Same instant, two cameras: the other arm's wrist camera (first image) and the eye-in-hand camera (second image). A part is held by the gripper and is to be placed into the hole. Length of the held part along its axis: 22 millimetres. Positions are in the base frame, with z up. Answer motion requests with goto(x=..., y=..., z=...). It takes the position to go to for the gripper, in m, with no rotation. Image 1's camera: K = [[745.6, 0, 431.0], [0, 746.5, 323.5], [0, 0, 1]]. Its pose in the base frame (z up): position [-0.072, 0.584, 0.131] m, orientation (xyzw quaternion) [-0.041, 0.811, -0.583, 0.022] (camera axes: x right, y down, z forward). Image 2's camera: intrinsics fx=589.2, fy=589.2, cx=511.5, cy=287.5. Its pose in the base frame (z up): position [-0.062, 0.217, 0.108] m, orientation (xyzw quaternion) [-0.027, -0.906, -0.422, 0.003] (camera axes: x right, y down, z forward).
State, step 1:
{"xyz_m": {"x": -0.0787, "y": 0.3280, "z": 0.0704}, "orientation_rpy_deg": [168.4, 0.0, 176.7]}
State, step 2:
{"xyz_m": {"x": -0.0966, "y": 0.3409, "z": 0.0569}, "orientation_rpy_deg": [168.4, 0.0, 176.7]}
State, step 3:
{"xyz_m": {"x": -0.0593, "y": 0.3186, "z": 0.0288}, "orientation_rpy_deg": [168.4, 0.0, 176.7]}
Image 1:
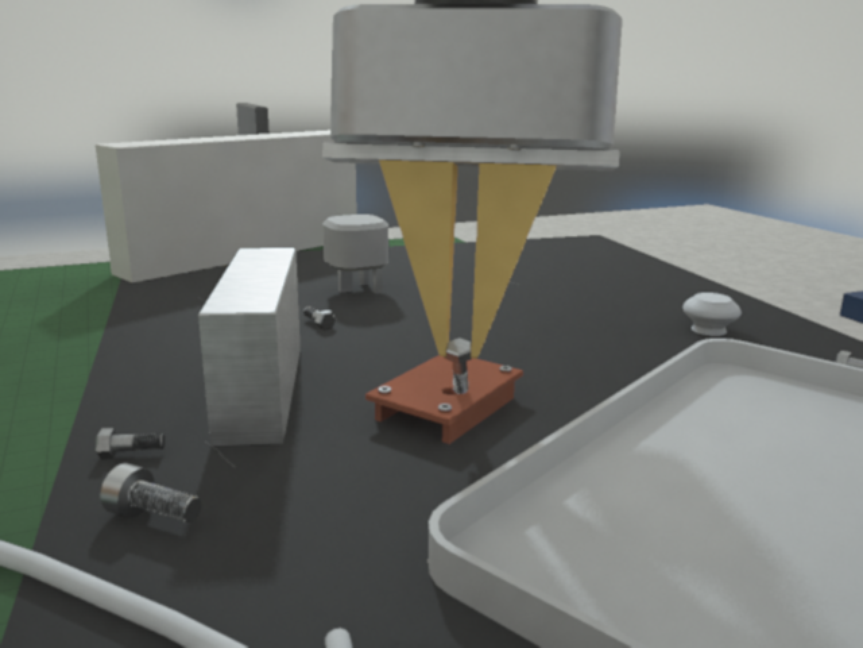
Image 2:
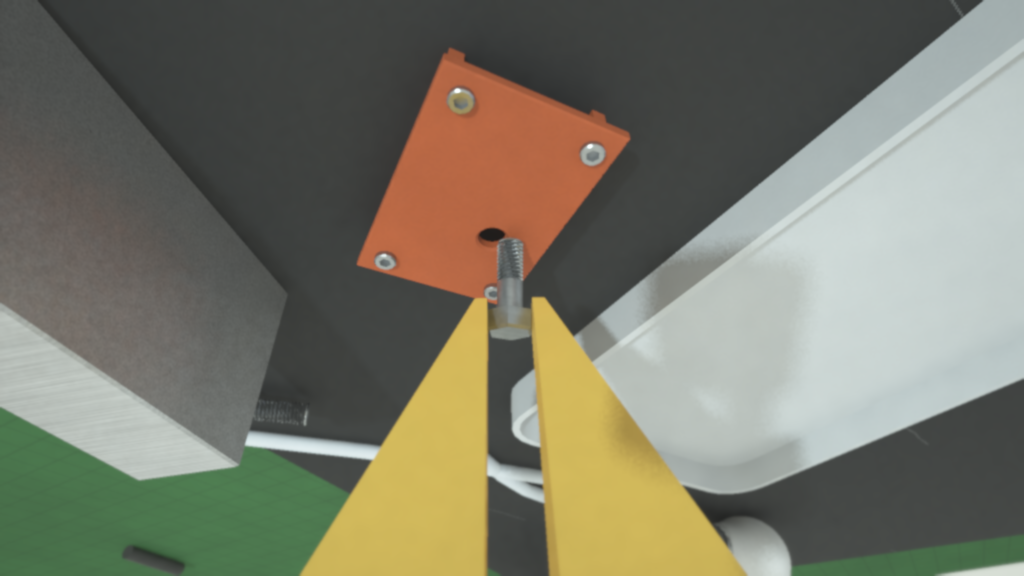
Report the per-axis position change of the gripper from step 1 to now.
{"x": 0.0194, "y": -0.0094, "z": -0.0416}
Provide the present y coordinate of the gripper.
0.3186
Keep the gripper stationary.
goto(x=-0.0593, y=0.3186, z=0.0288)
